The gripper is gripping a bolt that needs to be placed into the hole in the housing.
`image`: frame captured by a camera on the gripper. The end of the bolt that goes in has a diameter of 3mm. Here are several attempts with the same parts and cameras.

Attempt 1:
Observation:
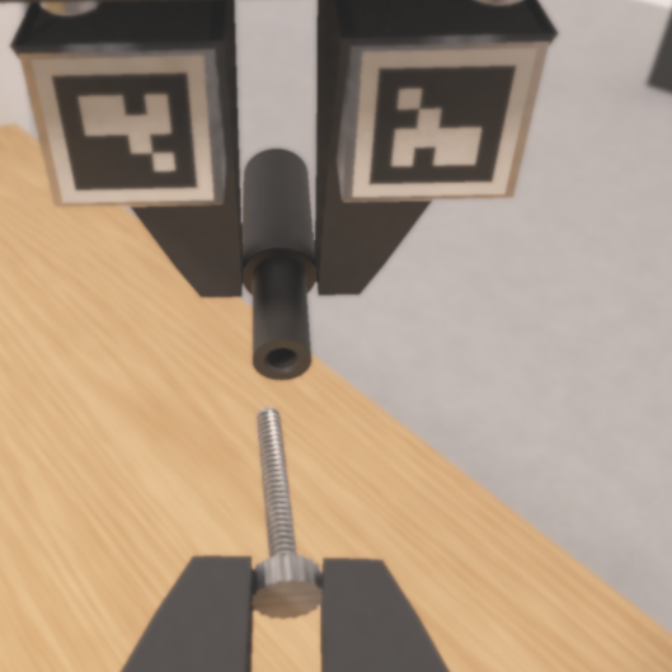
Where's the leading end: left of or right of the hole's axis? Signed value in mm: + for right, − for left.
-1.9
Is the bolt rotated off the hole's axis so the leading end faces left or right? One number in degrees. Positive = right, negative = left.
-4
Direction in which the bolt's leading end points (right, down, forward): [-0.07, -0.66, 0.75]

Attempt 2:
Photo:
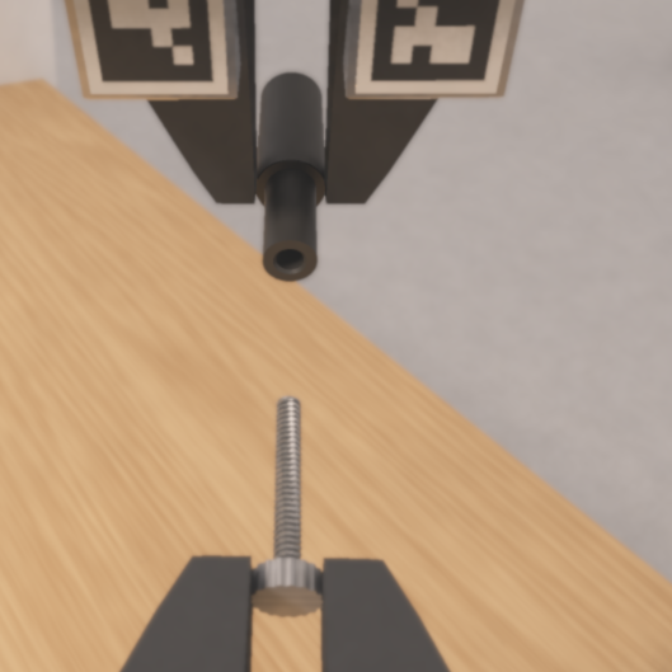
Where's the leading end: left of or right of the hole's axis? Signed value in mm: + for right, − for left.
0.0
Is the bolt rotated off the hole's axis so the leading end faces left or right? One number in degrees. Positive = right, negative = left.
0
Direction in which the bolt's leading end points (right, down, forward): [0.03, -0.73, 0.68]

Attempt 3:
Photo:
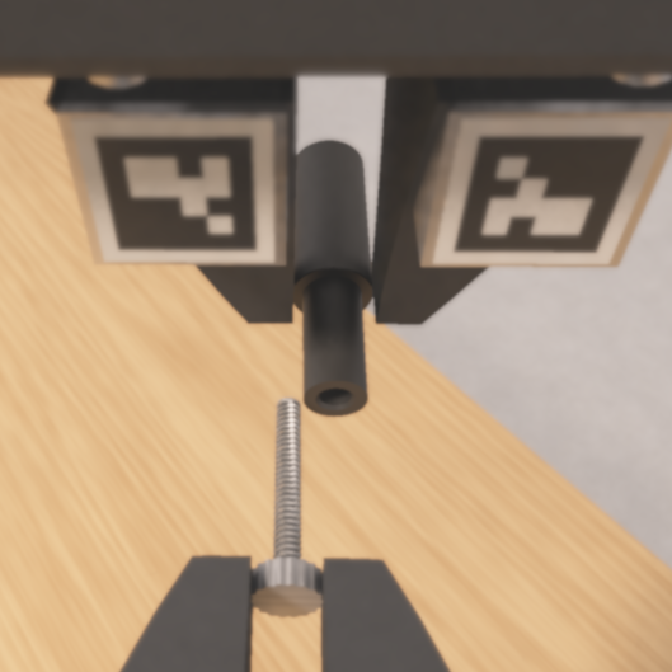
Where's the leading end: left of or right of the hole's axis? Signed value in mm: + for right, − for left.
-5.5
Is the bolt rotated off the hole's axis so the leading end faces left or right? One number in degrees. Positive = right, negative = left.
0
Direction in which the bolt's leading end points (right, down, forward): [0.03, -0.72, 0.69]
